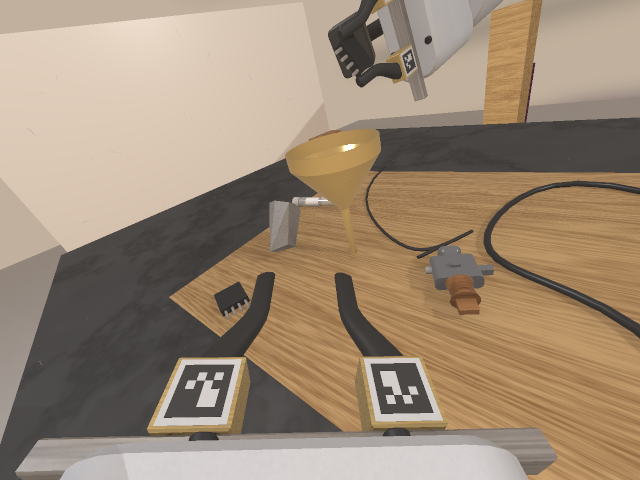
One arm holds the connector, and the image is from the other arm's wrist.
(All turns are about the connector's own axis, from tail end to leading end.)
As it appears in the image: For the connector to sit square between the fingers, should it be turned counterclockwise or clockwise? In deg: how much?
Clockwise, 18°

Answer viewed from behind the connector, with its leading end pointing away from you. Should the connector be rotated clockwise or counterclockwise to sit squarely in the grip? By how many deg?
Counterclockwise, 18°

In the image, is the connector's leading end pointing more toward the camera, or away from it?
Toward

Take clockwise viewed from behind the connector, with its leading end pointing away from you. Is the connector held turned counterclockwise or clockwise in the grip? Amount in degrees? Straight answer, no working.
Clockwise, 18°

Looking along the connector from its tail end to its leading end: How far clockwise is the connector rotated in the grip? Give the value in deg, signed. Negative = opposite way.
+18
